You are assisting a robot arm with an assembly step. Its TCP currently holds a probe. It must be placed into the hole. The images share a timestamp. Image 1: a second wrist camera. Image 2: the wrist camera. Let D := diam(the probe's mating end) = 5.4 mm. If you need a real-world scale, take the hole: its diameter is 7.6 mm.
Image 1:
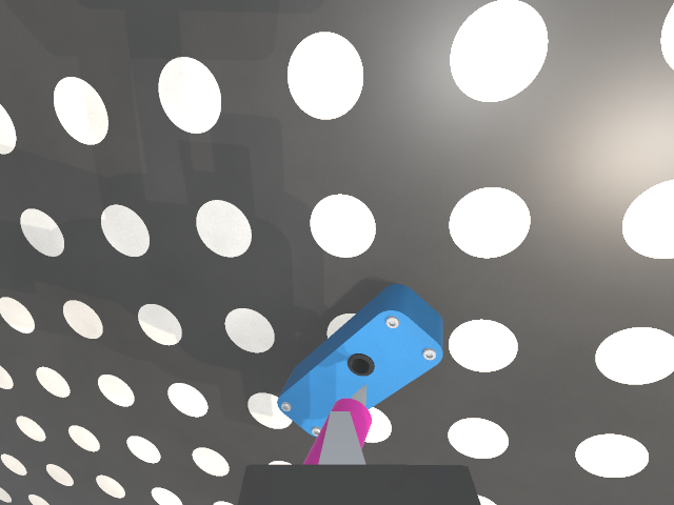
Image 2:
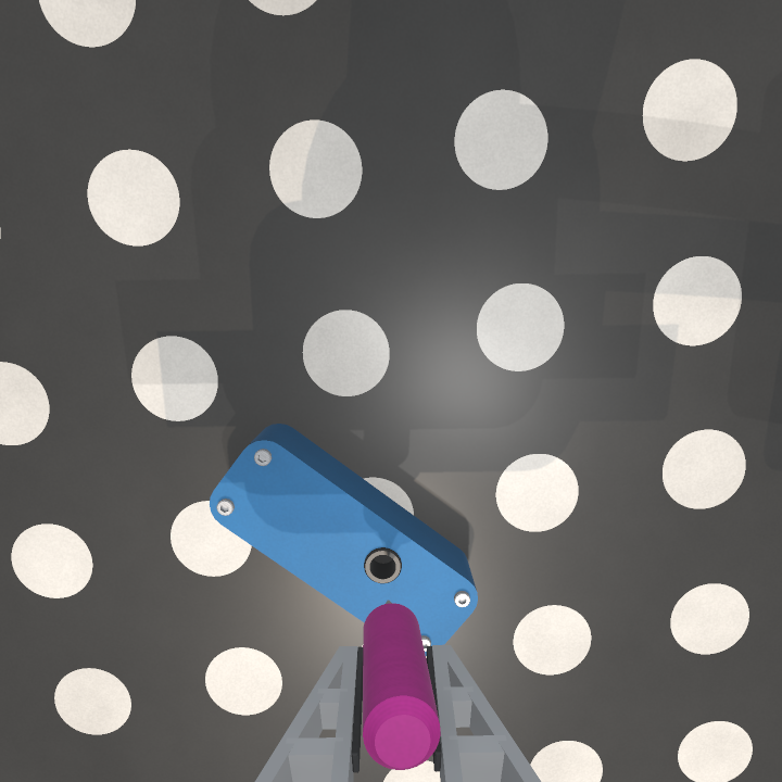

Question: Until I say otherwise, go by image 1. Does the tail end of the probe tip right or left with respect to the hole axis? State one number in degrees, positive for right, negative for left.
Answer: -7
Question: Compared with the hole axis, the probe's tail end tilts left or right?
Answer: Left
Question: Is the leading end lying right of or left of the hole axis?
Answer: Right
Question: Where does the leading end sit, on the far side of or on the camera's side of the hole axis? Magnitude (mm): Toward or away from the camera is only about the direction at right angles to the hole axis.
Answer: Camera's side, 2.2 mm
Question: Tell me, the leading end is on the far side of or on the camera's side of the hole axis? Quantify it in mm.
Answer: Camera's side, 2.2 mm
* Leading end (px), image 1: (365, 385)
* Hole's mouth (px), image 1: (360, 366)
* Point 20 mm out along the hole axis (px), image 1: (349, 405)
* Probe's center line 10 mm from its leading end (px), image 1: (356, 404)
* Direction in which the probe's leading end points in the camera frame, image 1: [0.36, -0.35, 0.86]
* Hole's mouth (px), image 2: (382, 567)
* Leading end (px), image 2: (388, 601)
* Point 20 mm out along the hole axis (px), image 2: (381, 608)
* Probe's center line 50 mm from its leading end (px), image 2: (402, 738)
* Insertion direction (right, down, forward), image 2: [0.00, -0.18, 0.98]
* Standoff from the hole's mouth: 10.8 mm
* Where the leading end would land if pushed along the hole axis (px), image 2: (388, 579)
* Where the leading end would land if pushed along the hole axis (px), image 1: (370, 365)
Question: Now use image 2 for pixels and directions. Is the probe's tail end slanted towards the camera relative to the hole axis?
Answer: Yes
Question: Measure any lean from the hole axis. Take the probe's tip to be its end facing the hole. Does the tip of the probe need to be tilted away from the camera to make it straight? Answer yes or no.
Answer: no
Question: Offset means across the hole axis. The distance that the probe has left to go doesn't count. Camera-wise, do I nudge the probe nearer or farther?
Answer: nearer
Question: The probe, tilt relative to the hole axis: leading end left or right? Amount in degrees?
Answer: Left, 3 deg
